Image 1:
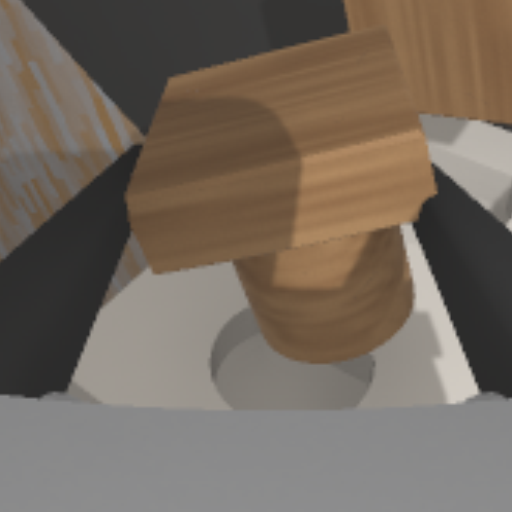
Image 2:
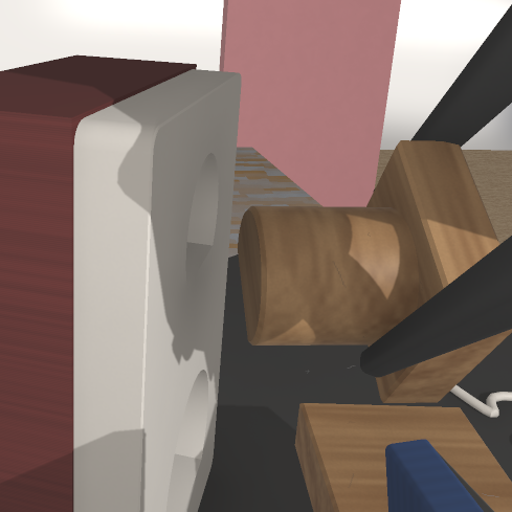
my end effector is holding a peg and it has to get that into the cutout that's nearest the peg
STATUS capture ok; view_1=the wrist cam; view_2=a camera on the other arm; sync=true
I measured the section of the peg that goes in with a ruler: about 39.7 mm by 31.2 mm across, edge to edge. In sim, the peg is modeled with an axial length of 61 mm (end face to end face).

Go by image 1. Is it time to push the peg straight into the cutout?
No. Swing the peg's back end 17 degrees right and 9 degrees toward the camera, pivoting on its tip. Twist it 35 degrees clockwise, as seen from its back end. Shift the peg 10.4 mm left and 7.0 mm toward the camera. Then push it straight in.
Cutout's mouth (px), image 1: [292, 359]
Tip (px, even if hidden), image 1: [337, 307]
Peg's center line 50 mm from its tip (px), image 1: [284, 141]
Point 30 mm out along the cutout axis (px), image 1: [295, 289]
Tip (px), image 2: [247, 274]
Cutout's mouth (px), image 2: [203, 225]
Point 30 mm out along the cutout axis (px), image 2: [306, 238]
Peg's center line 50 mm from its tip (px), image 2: [416, 275]
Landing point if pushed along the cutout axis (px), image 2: [197, 267]
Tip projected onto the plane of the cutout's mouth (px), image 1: [333, 340]
